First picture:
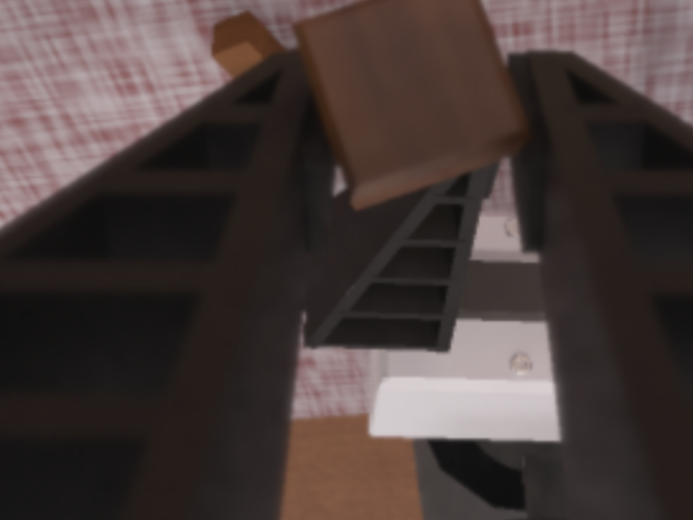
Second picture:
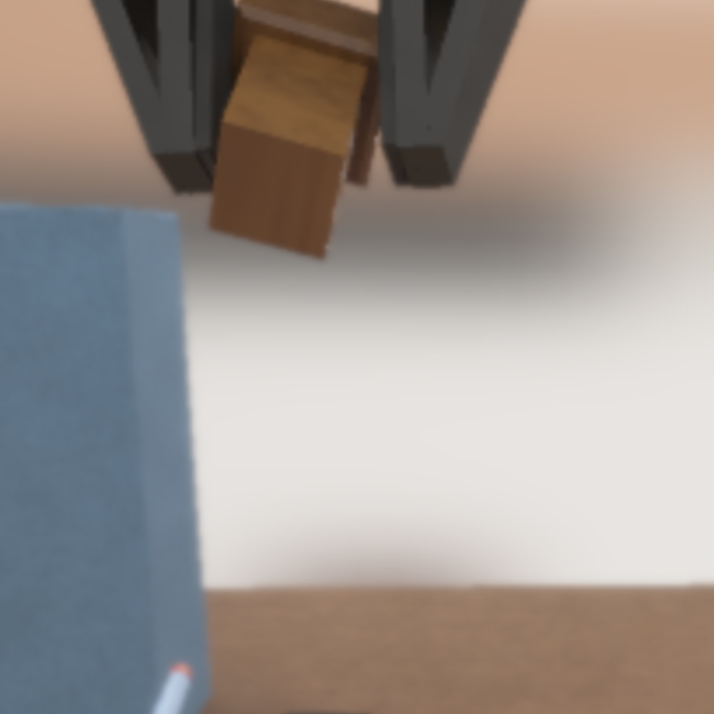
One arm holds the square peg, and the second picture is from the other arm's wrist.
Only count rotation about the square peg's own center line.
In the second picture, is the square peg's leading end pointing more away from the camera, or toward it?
toward
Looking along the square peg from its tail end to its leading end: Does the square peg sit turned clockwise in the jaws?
no
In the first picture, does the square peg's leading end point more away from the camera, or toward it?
away
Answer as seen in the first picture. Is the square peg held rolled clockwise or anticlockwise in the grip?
anticlockwise
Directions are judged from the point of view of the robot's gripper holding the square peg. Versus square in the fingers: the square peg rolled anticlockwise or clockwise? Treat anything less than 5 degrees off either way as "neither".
anticlockwise
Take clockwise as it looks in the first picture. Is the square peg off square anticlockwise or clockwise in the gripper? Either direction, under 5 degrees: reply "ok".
anticlockwise
